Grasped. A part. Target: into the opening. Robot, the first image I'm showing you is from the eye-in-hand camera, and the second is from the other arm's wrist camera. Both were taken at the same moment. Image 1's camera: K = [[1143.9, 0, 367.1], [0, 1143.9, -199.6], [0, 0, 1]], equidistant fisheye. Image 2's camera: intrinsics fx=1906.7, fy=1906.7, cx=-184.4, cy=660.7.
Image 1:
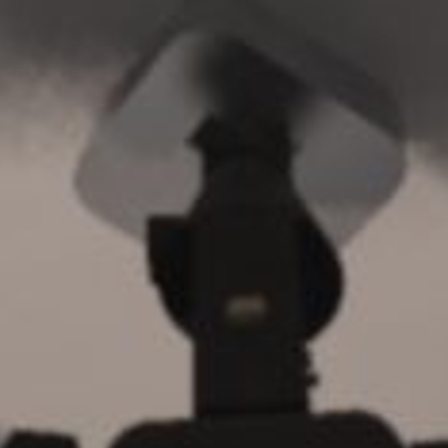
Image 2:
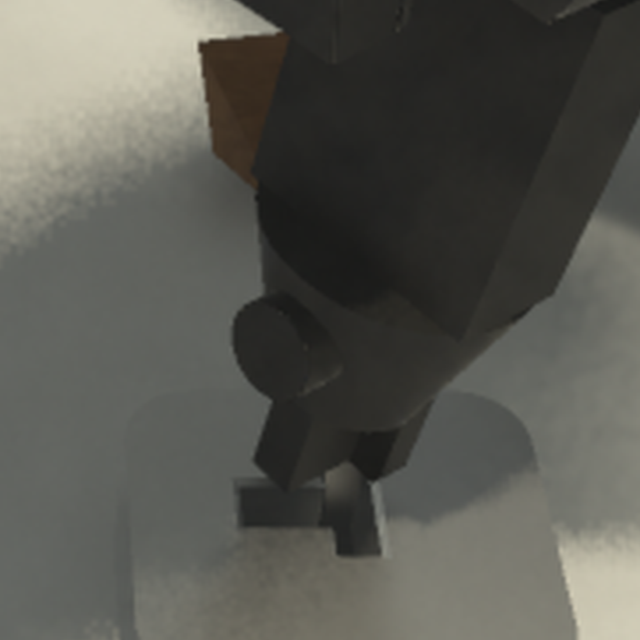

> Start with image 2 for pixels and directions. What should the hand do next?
Tilt the part's rear end 6 deg left, pivoting on its tip. Turn it 38 deg clockwise, as seen from its rear end. Shift the part 3 mm to the near side. Then push it straight in.

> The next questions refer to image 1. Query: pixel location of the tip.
(246, 155)

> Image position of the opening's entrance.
(235, 153)

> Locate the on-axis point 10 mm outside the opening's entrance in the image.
(230, 193)

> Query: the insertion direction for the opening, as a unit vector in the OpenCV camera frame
[-0.03, -0.25, 0.97]

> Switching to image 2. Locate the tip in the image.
(313, 455)

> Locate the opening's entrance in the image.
(308, 502)

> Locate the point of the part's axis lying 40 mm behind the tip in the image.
(451, 92)

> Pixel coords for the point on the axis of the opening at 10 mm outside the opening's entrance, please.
(325, 426)

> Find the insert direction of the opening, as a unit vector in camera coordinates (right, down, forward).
[0.05, 0.62, 0.79]

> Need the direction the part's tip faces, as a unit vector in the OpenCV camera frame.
[-0.06, 0.61, 0.79]

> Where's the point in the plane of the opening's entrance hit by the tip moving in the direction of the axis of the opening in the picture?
(308, 482)

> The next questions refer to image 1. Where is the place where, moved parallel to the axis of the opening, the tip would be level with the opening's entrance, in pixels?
(248, 141)
